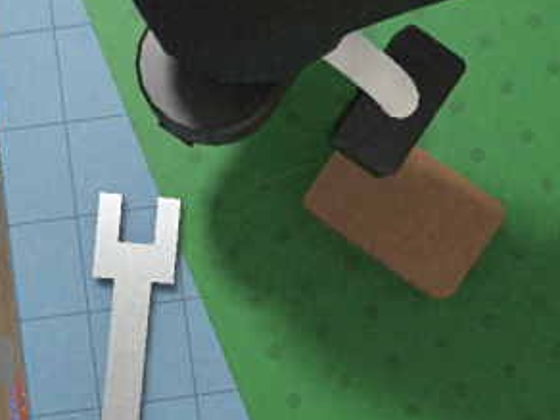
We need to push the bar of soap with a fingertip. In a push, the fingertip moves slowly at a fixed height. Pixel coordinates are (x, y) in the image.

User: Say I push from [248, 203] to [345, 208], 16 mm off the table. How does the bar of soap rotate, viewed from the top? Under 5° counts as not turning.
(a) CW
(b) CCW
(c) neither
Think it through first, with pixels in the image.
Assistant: In the image, it goes mostly right.
The center of mass is at [402, 208].
The push's line passes through the center of mass.
Pushing right, through the center of mass, slides it with almost no turn.
Answer: c
